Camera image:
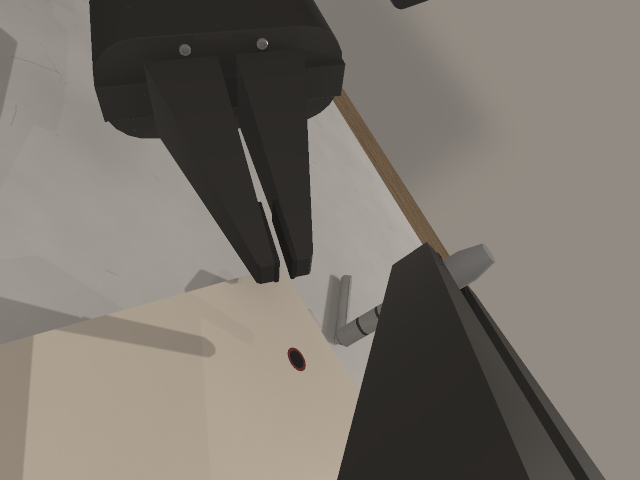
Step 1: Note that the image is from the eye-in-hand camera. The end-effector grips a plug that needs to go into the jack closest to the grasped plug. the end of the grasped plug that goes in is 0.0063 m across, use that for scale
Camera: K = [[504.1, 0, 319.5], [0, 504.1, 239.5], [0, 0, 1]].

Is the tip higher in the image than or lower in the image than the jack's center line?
lower
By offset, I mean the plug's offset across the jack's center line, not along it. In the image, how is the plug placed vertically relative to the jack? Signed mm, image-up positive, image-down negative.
-2.2 mm
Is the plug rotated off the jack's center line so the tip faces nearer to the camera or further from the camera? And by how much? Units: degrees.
further, 1 degree
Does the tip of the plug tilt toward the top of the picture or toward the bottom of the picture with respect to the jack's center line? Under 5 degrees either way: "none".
none
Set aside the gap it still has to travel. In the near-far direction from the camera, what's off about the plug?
It's too near the camera.
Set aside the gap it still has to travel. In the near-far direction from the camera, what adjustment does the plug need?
Move it farther from the camera.
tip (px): (340, 339)
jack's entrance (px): (296, 359)
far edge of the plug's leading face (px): (343, 337)
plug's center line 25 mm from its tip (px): (402, 302)
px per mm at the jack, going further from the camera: 1.6
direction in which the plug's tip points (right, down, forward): [-0.74, 0.52, 0.42]
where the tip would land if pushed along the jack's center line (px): (296, 367)
